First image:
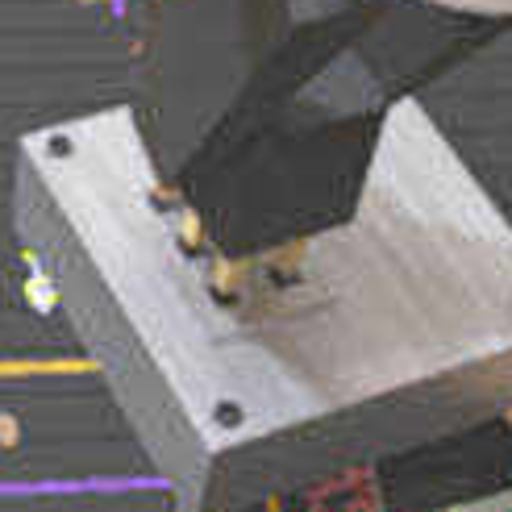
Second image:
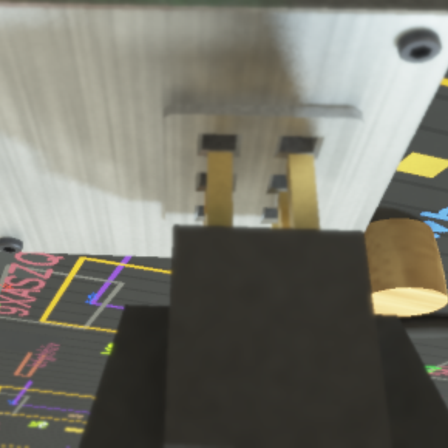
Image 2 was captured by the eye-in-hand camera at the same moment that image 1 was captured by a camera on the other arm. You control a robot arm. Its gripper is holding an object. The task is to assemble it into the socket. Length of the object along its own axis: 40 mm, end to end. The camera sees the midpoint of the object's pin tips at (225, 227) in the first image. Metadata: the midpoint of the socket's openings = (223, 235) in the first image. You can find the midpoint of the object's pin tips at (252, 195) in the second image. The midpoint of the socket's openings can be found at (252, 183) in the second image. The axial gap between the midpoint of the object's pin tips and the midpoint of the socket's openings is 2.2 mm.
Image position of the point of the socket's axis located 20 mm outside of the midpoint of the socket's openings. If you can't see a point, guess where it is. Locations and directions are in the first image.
(242, 152)
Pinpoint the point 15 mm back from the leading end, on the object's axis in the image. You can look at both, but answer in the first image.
(240, 164)
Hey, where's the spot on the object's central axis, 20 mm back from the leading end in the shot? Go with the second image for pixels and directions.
(256, 318)
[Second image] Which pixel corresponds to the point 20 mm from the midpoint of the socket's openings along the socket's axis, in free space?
(256, 303)
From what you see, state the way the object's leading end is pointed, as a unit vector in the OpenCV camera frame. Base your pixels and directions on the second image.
[0.05, -0.81, 0.59]
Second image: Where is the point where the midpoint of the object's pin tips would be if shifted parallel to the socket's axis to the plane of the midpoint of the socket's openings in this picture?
(252, 183)
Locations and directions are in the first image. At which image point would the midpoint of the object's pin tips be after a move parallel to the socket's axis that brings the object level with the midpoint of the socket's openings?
(223, 235)
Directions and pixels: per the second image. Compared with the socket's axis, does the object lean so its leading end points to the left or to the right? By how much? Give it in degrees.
0.1 deg right
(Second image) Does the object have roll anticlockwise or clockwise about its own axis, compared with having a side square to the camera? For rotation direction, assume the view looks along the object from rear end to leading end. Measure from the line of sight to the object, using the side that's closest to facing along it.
Clockwise
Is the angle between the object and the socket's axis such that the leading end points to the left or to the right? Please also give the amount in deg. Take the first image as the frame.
0.0 deg
